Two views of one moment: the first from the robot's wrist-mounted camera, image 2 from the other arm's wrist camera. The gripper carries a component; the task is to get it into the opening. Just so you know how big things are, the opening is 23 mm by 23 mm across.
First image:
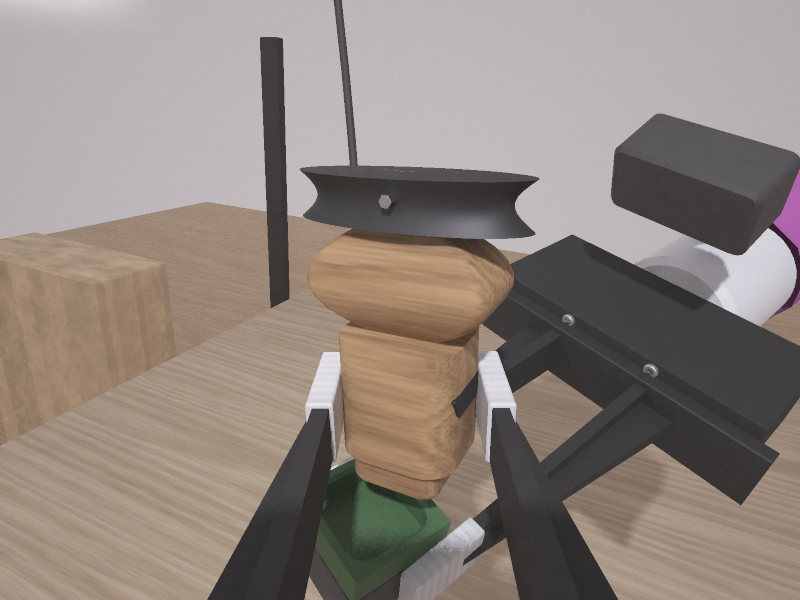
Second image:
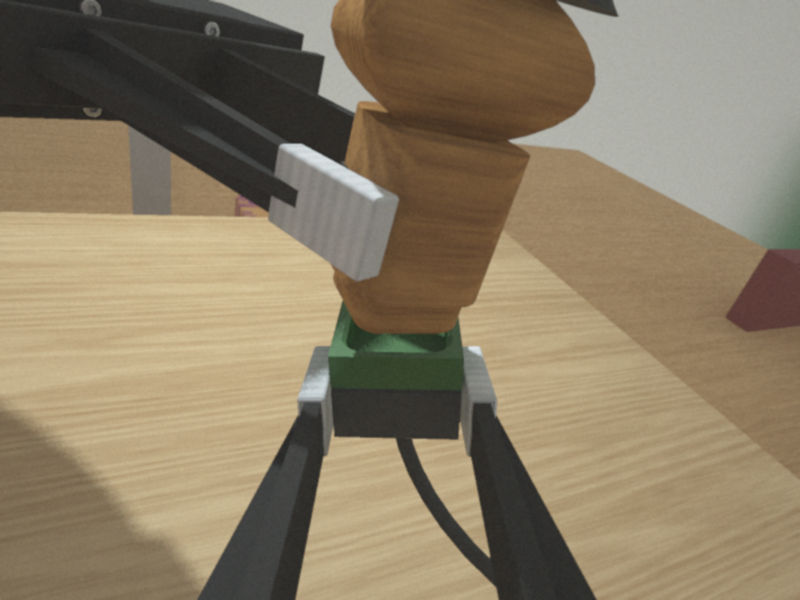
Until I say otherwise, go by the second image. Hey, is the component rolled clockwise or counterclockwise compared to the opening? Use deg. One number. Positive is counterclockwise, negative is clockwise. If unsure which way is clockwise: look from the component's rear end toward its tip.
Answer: 24
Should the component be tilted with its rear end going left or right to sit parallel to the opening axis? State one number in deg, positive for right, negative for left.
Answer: -15
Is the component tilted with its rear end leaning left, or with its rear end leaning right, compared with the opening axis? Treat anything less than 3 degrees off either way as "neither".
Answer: Right
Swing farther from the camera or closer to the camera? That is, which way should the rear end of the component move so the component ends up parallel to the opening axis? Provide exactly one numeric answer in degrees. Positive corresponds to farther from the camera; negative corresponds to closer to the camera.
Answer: 0
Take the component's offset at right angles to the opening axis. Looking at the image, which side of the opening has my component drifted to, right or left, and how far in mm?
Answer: Left, 1.4 mm
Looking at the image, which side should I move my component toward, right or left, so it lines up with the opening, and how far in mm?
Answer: Right, 1.4 mm
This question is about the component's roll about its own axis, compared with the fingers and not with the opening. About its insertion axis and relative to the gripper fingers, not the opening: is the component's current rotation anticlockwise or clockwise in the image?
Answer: clockwise
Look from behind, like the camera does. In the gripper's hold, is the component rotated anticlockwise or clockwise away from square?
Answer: It's rotated clockwise by 26 degrees.
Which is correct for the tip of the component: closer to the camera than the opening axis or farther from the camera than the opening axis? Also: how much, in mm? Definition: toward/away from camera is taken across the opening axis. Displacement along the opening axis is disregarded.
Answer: 9.8 mm closer
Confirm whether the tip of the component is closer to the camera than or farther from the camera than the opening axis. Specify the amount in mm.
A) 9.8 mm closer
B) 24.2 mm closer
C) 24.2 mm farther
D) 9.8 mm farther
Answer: A
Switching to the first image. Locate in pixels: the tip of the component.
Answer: [410, 463]
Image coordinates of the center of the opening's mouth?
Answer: [371, 505]
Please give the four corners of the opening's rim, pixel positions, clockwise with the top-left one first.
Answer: [308, 492], [381, 455], [434, 518], [359, 565]
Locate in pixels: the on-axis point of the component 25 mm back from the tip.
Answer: [409, 376]
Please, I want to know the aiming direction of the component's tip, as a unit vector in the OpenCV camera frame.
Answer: [0.01, 0.94, 0.35]
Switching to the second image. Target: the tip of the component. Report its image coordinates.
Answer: [391, 304]
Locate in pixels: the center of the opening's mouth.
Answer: [397, 322]
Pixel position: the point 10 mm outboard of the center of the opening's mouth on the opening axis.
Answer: [397, 284]
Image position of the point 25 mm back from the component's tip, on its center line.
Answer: [424, 192]
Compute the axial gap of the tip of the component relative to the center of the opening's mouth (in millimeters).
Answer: 10.3
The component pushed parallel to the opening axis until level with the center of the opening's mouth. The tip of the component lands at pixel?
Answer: [392, 345]
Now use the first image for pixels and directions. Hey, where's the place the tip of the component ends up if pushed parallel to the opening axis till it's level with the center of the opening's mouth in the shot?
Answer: [404, 490]
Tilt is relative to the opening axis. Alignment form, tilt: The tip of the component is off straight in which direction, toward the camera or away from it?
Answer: The tip is off straight by 10° toward the camera.
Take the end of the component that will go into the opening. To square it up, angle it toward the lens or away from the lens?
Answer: Away from the lens
